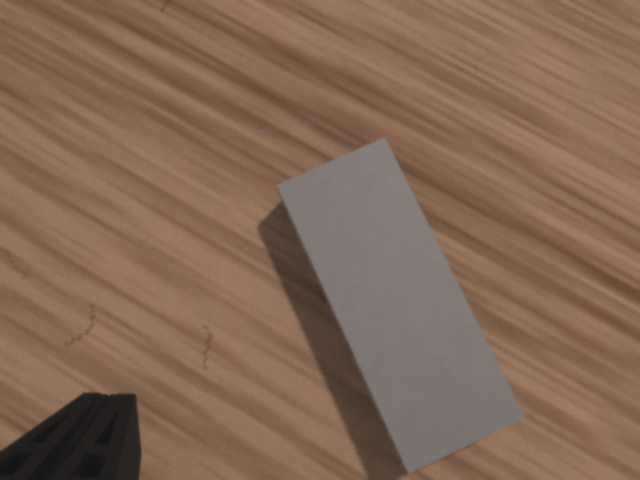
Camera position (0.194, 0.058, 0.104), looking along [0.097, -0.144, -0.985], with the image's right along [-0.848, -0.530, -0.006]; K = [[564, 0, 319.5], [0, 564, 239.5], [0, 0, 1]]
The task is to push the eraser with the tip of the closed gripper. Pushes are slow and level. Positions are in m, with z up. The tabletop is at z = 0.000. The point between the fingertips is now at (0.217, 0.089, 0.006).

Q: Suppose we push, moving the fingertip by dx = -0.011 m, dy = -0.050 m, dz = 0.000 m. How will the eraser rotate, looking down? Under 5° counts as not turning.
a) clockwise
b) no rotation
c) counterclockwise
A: a

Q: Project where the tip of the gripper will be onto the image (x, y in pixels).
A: (325, 209)
